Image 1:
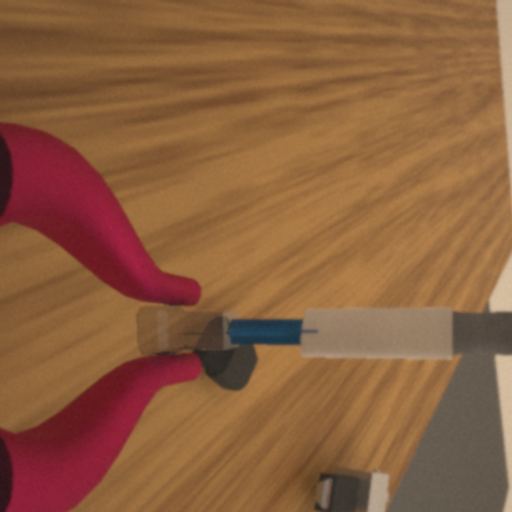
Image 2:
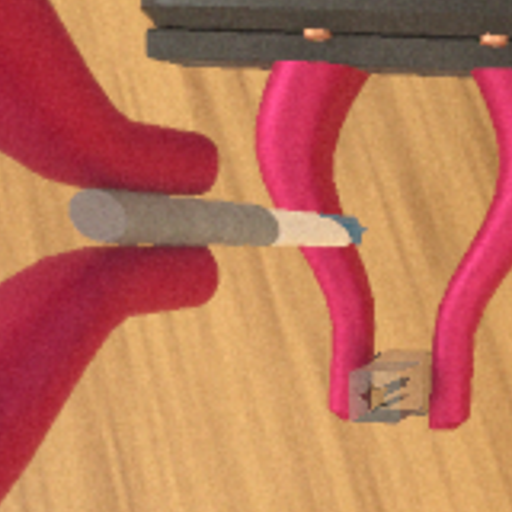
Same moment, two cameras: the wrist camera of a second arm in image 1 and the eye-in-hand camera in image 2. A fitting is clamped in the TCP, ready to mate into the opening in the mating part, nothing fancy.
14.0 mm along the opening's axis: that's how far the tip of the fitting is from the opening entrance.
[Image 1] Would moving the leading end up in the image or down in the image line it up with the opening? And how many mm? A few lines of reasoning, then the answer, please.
Leading end at (232, 332), opening at (231, 329)
Gap along the axis ≈ 14.0 mm
Pushed straight in, it lands at (164, 331)
Its miss has a component of 2.4 px down in the image
Scale that way ≈ 4.51 px/mm
Offset = 2.4 / 4.51 = 0.5 mm
Answer: up, 0.5 mm

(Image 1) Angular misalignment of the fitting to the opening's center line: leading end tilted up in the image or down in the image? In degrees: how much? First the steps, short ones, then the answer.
Leading end at (232, 332)
30 mm back along its center line: (396, 332)
If it were straight, that would be at (396, 332)
The difference has a component of 0.3 px down in the image
At about 5.9 px/mm, that's 0.3 / 5.9 = 0.1 mm
Its rear end leans asin(0.1 / 30) = 0° that way
Answer: 0 deg

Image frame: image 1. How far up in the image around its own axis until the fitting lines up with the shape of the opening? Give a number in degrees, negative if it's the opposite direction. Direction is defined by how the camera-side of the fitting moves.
-25

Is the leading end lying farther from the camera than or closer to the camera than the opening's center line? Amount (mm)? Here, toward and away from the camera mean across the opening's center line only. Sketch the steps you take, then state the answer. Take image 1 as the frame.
Image 1: leading end at (232, 332), opening at (231, 329)
Image 2: leading end at (355, 231), opening at (374, 397)
Let g be the gap along the axis, d the offset away from image 1's camera, and s the offset downward in image 1
s ≈ 0.5 mm
In image 1 it looks 0.2 mm out along the axis: 0.91 g + 0.42 d = 0.2
In image 2 it looks -26.4 mm across the axis (down is positive): 0.87 d - 0.49 s = -26.4
Solving: g = 14.1 mm, d = -30.1 mm
Answer: closer, 30.1 mm

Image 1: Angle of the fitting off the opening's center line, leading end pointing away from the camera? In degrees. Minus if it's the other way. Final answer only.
1
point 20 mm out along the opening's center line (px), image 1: (307, 329)
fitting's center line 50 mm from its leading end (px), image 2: (217, 222)
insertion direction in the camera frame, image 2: [0.20, 0.00, 0.98]
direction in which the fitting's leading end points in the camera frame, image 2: [0.20, 0.03, 0.98]
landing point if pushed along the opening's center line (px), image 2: (381, 231)

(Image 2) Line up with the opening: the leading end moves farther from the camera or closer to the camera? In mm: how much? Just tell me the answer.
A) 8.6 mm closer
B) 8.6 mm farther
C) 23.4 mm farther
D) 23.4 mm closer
B
